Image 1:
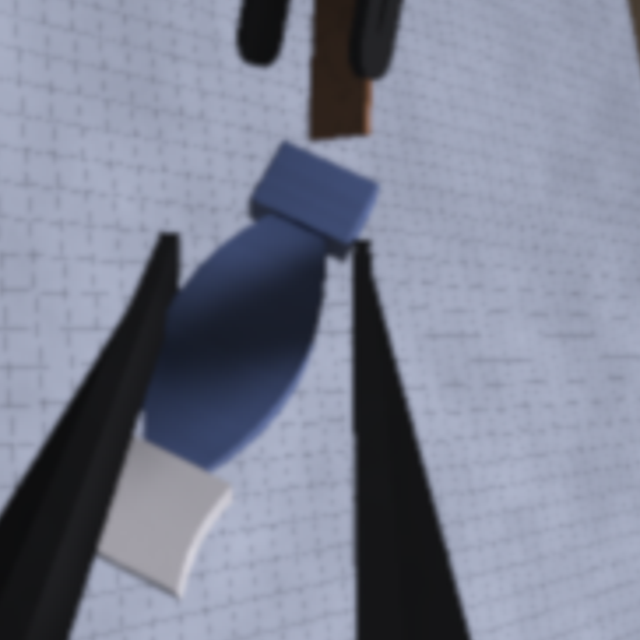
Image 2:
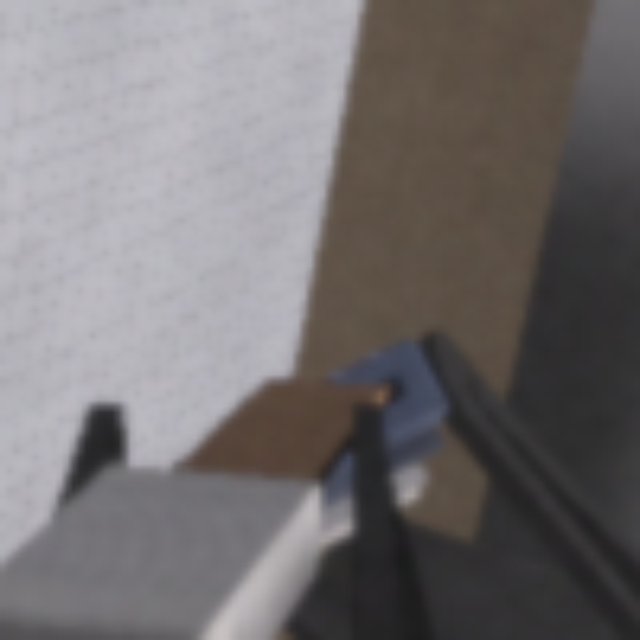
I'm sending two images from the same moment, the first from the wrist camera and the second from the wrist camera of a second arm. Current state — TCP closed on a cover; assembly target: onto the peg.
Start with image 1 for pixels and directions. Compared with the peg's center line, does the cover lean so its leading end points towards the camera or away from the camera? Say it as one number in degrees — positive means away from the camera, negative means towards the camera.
15.7
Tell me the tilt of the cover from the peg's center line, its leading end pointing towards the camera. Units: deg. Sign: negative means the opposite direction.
-15.7
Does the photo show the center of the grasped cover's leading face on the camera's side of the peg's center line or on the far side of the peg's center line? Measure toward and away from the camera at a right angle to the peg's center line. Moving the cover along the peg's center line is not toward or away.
camera's side
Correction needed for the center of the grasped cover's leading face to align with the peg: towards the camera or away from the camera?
away
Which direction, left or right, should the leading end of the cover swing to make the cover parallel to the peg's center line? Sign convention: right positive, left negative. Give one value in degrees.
-23.5
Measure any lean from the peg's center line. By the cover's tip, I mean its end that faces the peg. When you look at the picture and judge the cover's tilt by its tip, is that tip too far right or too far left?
The tip is too far right.
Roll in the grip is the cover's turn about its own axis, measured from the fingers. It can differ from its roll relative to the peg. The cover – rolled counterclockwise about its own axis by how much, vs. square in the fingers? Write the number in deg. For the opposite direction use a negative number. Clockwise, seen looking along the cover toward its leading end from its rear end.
-3.3
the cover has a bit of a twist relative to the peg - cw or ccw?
cw
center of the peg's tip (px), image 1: [338, 137]
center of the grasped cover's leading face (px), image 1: [329, 171]
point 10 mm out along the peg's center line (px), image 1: [336, 193]
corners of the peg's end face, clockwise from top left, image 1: [306, 139], [365, 133], [370, 135], [312, 142]
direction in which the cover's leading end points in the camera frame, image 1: [0.43, -0.80, 0.41]
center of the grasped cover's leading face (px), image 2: [348, 411]
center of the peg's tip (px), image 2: [325, 391]
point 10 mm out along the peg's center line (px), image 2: [347, 366]
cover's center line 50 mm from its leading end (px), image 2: [336, 471]
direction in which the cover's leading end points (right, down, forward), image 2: [0.03, -0.19, -0.98]
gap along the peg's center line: 7.1 mm
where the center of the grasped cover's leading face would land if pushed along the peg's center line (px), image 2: [333, 430]
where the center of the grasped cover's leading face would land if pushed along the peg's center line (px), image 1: [331, 132]
